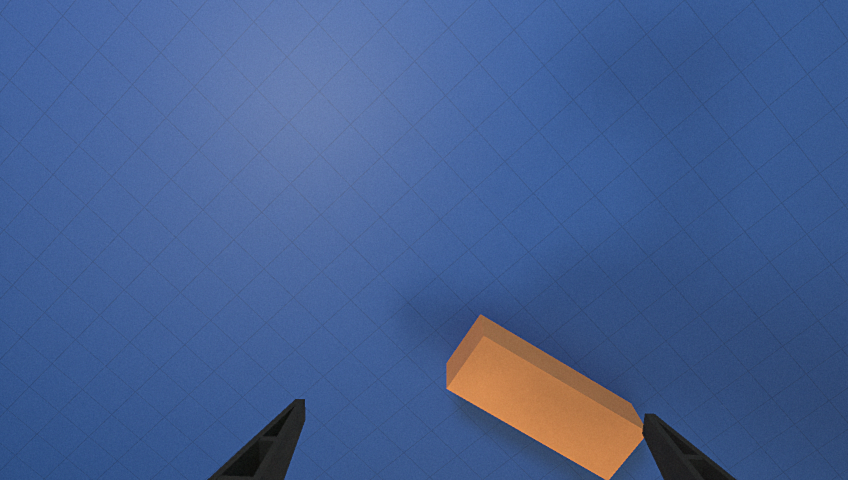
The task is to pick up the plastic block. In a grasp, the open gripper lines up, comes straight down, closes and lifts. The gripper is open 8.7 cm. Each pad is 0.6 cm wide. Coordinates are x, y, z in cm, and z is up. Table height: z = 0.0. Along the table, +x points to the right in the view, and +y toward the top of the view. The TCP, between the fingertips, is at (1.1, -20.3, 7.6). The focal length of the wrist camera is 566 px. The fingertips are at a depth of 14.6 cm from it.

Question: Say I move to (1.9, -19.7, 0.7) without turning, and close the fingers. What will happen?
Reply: The fingers miss it, and close on air.
